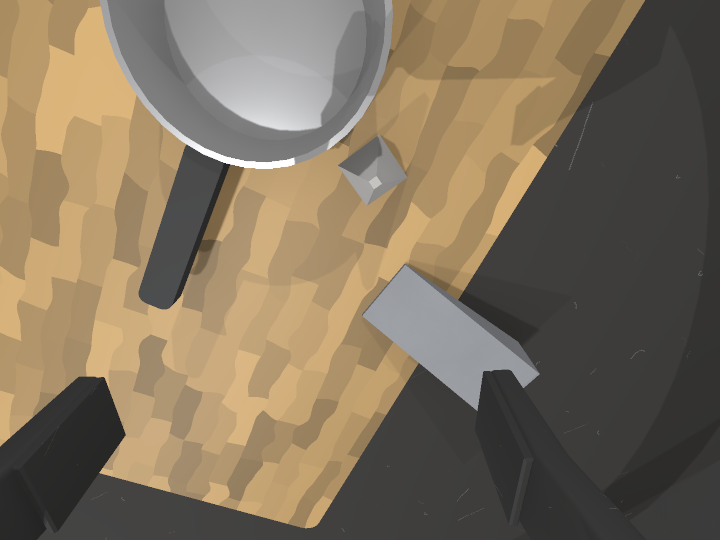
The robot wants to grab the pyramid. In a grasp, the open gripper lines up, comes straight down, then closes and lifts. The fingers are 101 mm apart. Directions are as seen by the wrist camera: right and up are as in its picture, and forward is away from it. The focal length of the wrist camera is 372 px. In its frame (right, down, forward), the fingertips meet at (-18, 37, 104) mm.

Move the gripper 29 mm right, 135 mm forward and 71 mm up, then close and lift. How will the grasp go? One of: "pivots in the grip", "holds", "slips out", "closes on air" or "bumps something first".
closes on air

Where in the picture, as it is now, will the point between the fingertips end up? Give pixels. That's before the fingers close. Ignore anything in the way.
(378, 216)
